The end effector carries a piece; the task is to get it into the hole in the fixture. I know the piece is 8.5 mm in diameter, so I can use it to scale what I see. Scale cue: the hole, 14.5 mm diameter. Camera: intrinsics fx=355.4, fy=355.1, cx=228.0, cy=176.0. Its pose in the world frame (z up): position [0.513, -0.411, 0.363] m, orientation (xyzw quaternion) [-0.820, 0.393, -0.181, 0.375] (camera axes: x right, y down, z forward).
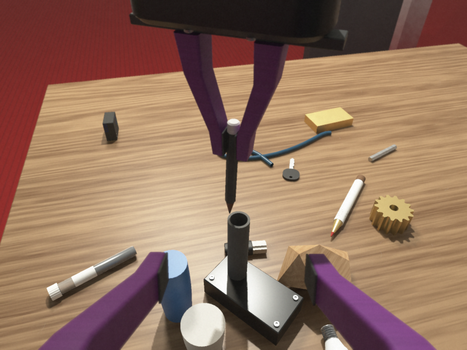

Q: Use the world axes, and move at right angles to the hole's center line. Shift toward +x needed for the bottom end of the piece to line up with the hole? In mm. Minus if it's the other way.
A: 2.0

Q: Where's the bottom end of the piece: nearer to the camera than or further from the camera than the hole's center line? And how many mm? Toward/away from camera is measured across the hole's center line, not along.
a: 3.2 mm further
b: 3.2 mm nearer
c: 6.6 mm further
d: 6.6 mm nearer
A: a

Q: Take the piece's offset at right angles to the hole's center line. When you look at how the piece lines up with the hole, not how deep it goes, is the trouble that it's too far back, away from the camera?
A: Yes

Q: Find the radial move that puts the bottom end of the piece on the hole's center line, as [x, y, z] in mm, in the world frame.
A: [2.0, -7.8, 0.0]

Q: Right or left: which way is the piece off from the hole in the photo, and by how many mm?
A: Left, 7.4 mm

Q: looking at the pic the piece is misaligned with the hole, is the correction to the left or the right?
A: to the right

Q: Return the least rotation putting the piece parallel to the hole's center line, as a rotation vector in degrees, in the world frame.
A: [0, -2, 0]

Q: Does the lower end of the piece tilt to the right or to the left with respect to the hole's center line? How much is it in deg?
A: 2° left
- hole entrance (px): (238, 219)
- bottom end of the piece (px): (229, 213)
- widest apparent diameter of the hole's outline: 18 px
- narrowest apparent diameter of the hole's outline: 13 px
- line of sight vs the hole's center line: 42°
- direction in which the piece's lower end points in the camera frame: [-0.03, 0.77, 0.64]
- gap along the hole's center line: 3.7 mm
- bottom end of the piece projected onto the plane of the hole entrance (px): (229, 216)
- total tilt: 2°
